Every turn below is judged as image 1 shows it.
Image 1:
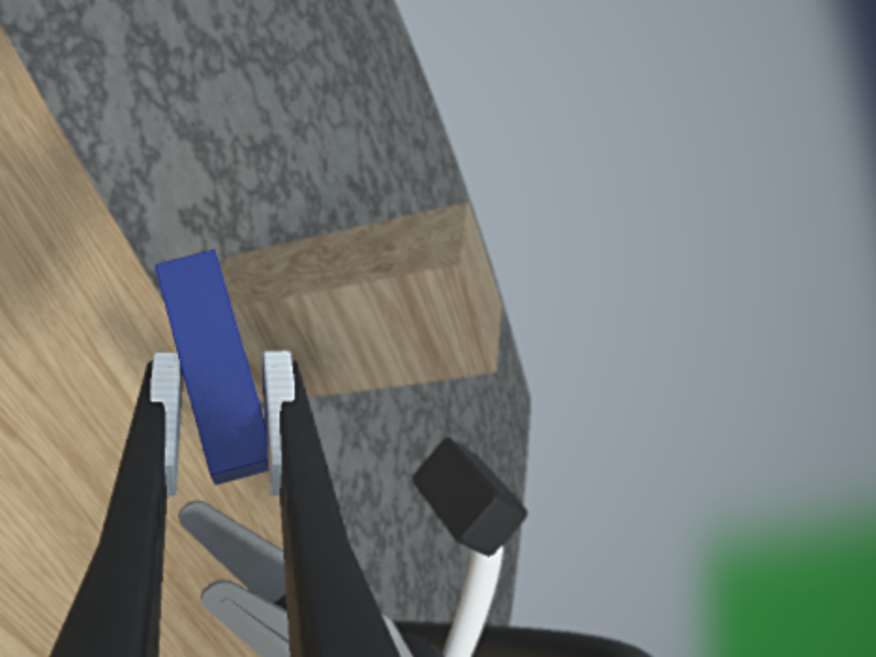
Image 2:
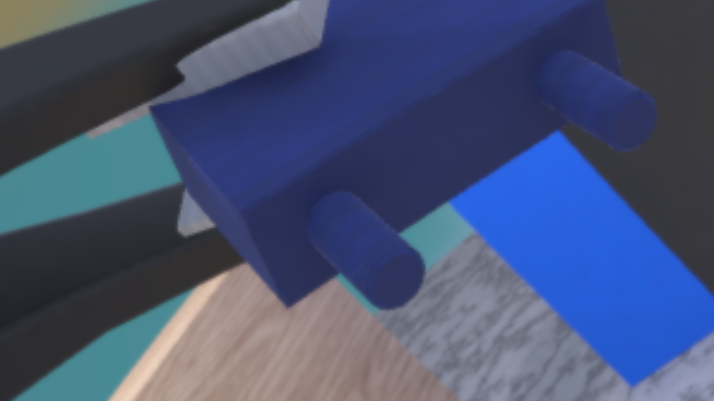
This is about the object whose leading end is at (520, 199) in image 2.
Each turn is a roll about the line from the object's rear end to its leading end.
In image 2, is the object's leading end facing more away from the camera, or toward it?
Toward
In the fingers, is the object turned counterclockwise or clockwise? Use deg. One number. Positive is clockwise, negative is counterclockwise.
-15
